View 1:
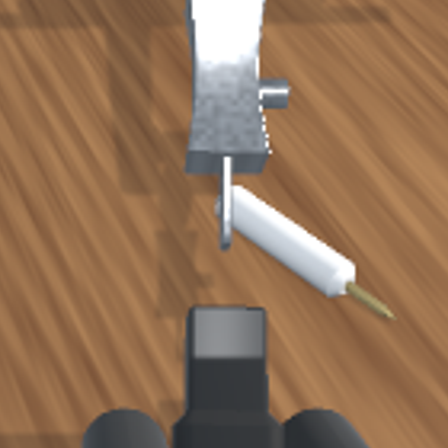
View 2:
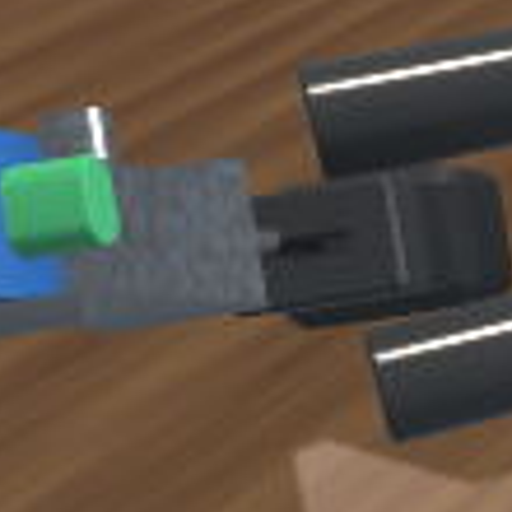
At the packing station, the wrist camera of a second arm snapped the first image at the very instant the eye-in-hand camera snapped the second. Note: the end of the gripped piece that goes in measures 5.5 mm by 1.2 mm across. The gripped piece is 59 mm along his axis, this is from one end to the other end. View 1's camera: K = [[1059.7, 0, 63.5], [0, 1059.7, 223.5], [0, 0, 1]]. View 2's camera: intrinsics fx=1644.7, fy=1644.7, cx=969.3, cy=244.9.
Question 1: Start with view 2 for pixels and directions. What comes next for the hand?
Move the gripped piece 1.1 mm towards the camera. Then push it straight in.
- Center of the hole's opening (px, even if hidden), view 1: (224, 312)
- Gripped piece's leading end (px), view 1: (225, 247)
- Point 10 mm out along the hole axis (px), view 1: (223, 226)
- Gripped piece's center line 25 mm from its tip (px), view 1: (224, 43)
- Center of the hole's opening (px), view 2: (310, 246)
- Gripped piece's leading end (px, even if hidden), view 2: (246, 244)
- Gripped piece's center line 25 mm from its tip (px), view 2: (31, 244)
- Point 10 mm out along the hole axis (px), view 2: (248, 246)
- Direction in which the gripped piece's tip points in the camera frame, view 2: [0.00, 0.00, 1.00]
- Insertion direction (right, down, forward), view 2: [0.00, 0.00, 1.00]
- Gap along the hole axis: 7.8 mm
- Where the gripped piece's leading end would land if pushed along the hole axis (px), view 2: (294, 244)
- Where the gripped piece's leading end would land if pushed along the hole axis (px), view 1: (225, 314)
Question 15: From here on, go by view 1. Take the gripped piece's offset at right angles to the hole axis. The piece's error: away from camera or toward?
Away from the camera.
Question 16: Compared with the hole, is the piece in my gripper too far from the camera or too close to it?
It's too far from the camera.
